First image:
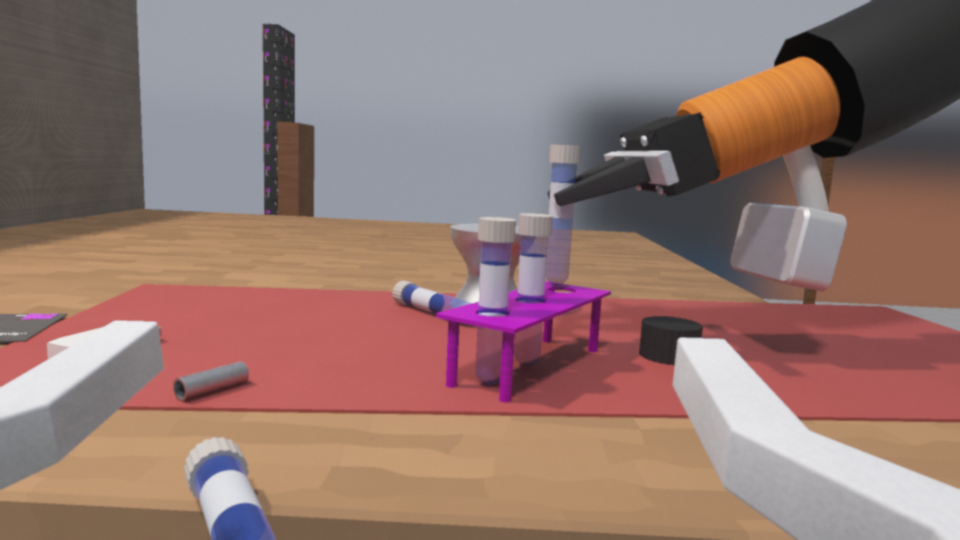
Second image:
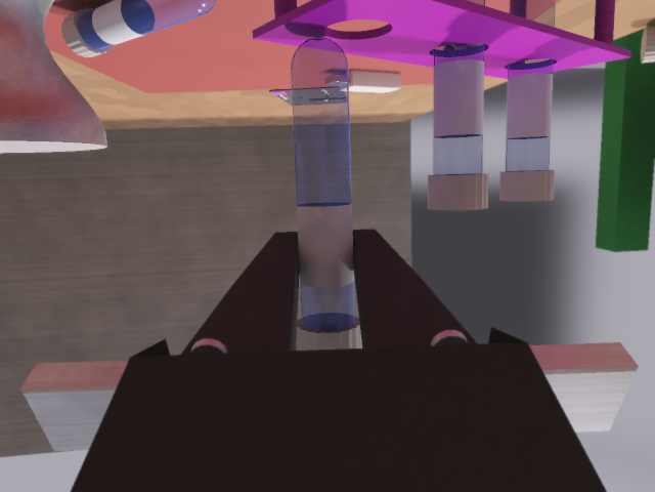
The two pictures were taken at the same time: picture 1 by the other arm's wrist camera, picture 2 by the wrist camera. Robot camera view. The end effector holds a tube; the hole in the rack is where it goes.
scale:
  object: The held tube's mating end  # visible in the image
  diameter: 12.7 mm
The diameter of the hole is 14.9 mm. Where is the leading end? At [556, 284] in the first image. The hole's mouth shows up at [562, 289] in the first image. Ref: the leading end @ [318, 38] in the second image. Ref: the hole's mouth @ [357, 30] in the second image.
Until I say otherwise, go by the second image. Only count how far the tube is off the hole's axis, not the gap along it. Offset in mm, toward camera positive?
-1.1 mm
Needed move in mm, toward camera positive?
1.1 mm
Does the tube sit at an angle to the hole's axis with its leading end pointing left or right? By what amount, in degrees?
0°
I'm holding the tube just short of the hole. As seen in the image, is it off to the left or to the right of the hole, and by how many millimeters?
To the left, 8.6 mm
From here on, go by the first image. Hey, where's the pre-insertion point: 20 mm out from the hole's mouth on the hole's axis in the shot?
[564, 252]
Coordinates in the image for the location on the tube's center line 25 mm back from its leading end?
[559, 238]
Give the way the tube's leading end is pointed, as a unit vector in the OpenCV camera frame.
[-0.05, 0.98, 0.17]
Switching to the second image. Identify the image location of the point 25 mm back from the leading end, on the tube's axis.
[322, 155]
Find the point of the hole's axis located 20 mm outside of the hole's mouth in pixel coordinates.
[360, 125]
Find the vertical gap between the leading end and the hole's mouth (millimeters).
1.1
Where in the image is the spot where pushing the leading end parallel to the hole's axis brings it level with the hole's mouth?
[318, 33]
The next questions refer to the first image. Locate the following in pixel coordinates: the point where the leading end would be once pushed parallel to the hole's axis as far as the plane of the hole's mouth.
[556, 286]
